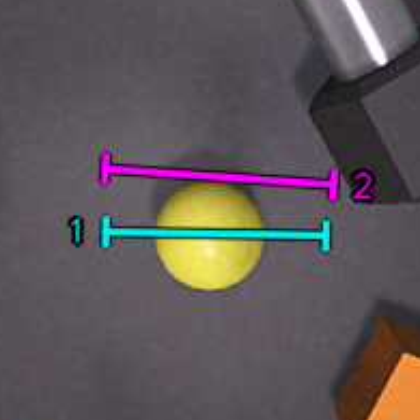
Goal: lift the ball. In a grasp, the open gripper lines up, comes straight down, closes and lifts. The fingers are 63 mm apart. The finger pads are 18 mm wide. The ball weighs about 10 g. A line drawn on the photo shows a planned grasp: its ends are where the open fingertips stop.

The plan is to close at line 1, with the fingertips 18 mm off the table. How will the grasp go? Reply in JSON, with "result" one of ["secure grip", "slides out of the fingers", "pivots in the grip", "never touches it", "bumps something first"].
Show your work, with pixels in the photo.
Open fingertips: (105, 231) and (326, 235)
Way in: clear.
The fingers overlap it by 14 mm from their tips.
Width at the pads: 31 mm
Once gripped, the pads press on it about 10° from head-on.
Weight: about 10 g
Center of mass: (209, 234), 1 mm horizontally from the middle of where it's gripped
The pads can hold that.
Answer: {"result": "secure grip"}
